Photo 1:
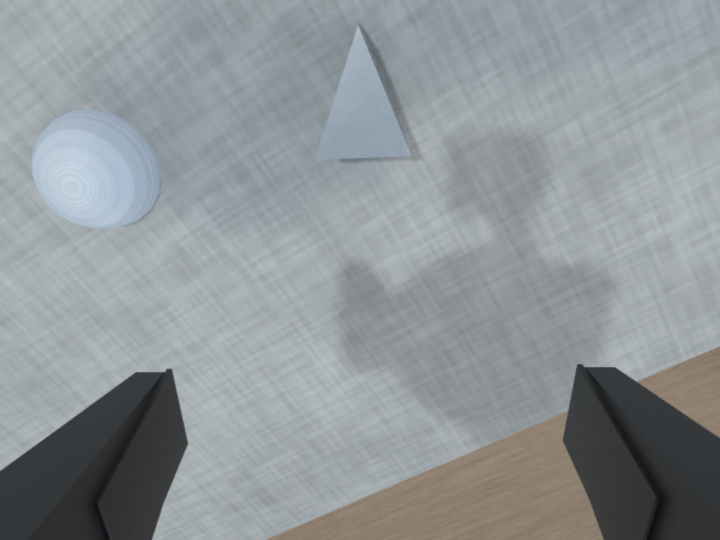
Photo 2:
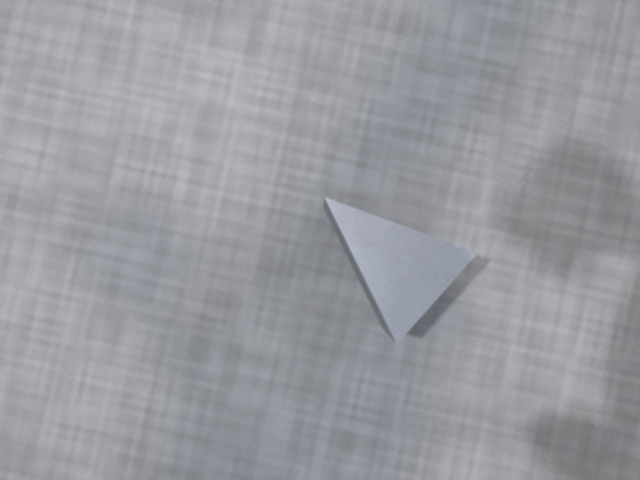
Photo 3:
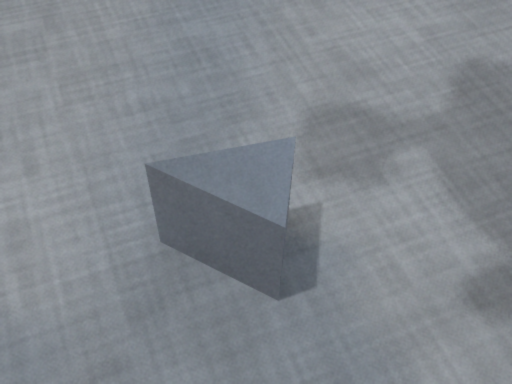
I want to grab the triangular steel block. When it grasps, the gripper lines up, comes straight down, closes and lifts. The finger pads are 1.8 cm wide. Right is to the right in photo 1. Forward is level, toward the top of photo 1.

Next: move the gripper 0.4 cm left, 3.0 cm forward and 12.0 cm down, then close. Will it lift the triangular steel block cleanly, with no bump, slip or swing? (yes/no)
no

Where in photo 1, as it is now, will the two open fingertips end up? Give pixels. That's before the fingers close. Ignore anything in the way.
[262, 120] and [459, 115]

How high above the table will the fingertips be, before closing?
4.6 cm

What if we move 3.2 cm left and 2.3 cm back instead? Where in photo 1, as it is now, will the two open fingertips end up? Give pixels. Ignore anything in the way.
[40, 494] and [388, 492]
